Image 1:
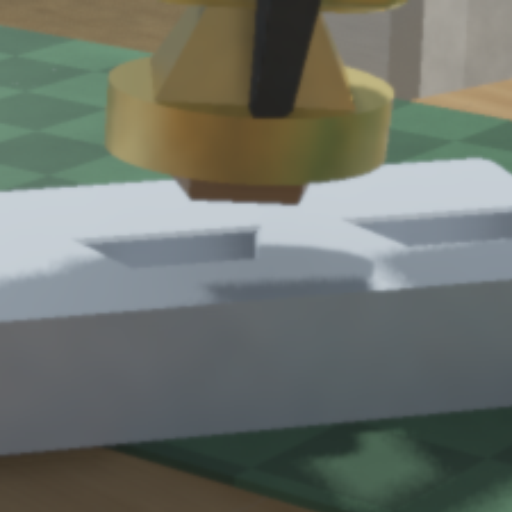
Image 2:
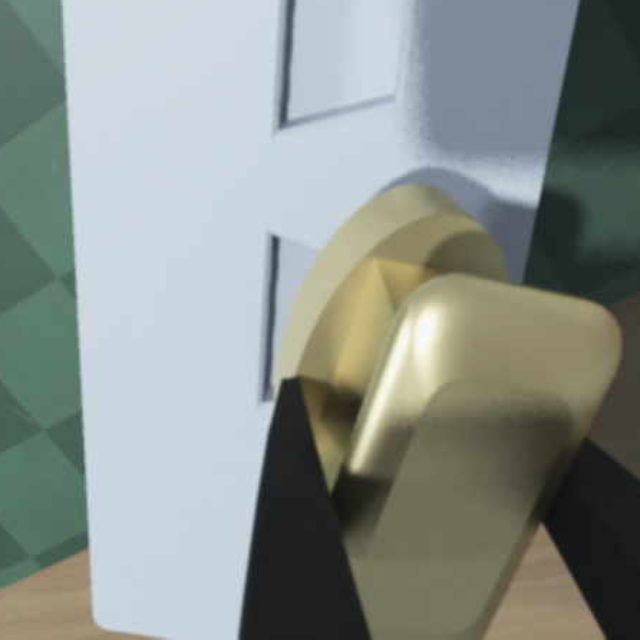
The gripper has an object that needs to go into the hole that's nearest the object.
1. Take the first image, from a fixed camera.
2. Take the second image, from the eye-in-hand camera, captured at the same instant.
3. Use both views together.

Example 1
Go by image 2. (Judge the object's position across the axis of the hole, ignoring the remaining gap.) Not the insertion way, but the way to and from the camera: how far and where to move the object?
10.1 mm farther from the camera

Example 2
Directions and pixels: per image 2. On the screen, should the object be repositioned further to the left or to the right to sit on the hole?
It should be repositioned further to the left.

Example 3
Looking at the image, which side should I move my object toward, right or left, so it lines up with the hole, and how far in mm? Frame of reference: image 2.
Left, 8.6 mm

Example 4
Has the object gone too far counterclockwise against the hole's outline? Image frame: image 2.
No

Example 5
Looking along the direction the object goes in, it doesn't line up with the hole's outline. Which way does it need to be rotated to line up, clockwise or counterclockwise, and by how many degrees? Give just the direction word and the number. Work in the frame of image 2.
counterclockwise 12

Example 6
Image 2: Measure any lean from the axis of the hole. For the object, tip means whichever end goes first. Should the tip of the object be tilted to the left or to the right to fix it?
The tip should be tilted to the right.
